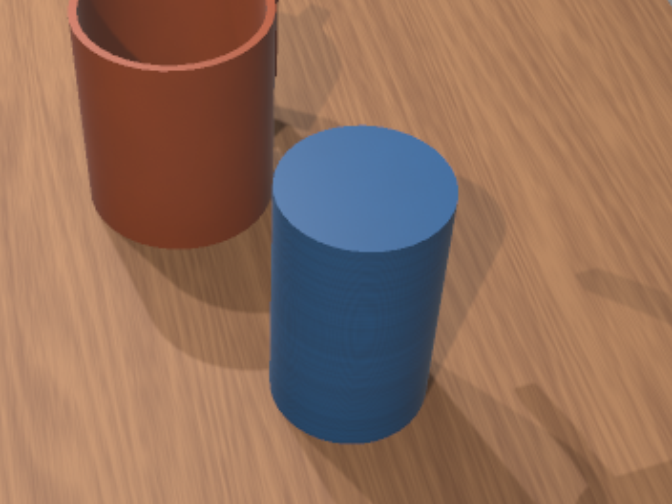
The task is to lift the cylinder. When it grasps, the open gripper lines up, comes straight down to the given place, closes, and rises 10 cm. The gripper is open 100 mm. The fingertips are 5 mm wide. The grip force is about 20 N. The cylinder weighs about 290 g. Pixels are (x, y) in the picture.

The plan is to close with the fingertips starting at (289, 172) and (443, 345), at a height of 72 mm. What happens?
It's held firmly, and lifts cleanly.
